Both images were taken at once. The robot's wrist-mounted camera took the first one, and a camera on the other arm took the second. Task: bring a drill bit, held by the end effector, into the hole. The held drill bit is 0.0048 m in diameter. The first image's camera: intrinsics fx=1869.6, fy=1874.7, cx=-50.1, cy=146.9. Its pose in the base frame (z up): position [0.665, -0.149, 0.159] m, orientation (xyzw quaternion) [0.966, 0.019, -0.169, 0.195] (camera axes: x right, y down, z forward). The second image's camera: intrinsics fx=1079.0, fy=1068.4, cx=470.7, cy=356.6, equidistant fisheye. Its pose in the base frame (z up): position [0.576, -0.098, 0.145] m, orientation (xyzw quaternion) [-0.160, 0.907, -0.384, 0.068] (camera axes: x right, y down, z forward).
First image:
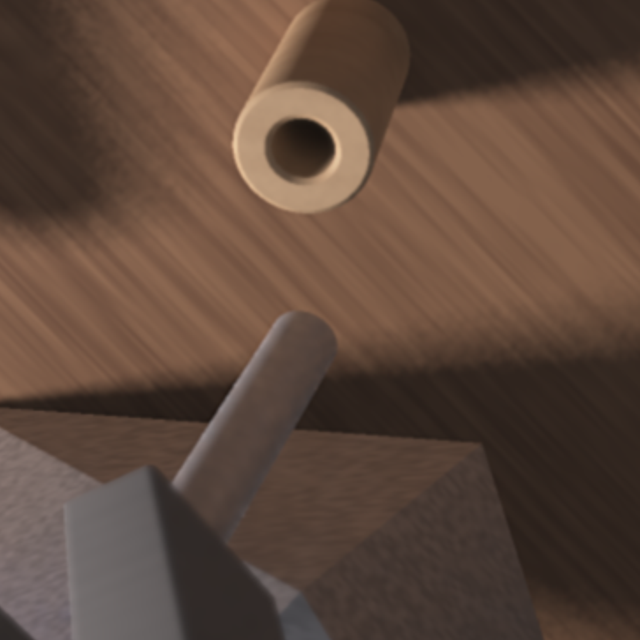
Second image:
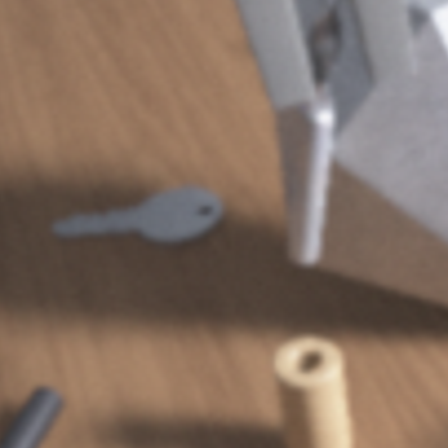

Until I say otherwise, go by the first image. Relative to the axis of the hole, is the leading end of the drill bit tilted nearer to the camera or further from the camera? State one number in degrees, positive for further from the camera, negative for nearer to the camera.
-8
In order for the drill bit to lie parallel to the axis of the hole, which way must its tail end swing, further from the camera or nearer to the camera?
Nearer
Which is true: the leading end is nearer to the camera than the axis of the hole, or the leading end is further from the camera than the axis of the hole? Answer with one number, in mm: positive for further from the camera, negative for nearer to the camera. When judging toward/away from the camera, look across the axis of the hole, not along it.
+7.0
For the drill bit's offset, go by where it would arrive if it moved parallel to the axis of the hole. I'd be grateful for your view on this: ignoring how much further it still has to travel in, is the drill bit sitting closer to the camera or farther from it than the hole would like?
farther
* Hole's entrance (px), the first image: (302, 150)
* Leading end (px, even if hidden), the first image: (307, 336)
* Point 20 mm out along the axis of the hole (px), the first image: (252, 258)
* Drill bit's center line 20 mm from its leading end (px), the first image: (208, 497)
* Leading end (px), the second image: (302, 256)
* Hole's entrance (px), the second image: (306, 360)
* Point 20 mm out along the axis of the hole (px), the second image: (292, 265)
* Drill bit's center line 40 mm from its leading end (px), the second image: (325, 31)
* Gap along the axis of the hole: 14.6 mm
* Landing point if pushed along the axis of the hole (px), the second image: (311, 323)
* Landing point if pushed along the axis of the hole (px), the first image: (338, 251)
